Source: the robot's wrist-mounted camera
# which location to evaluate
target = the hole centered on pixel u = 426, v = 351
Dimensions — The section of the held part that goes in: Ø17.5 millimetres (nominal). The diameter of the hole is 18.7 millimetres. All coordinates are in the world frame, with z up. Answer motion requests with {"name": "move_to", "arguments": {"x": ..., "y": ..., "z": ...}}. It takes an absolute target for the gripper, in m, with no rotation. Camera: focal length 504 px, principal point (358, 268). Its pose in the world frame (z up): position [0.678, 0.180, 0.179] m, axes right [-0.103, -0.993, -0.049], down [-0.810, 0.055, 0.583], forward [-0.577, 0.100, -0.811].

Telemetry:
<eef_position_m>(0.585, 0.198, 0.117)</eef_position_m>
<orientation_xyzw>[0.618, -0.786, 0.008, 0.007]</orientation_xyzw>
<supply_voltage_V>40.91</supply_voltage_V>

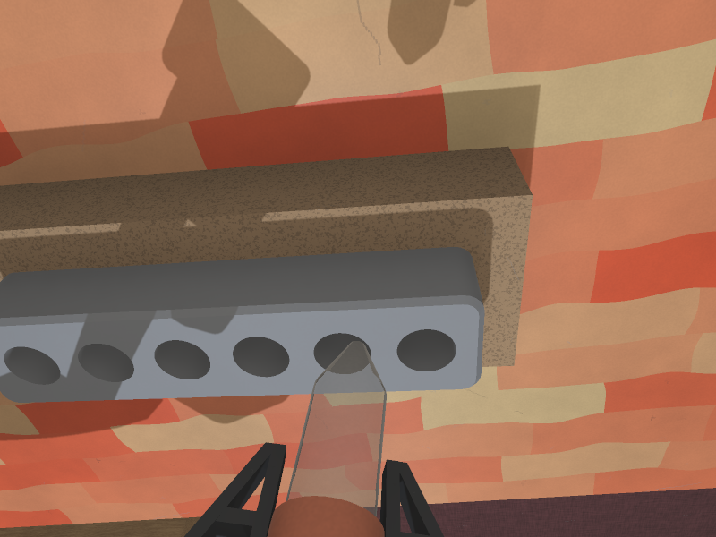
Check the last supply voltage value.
40.91 V
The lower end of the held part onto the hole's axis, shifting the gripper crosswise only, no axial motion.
{"name": "move_to", "arguments": {"x": 0.562, "y": 0.179, "z": 0.117}}
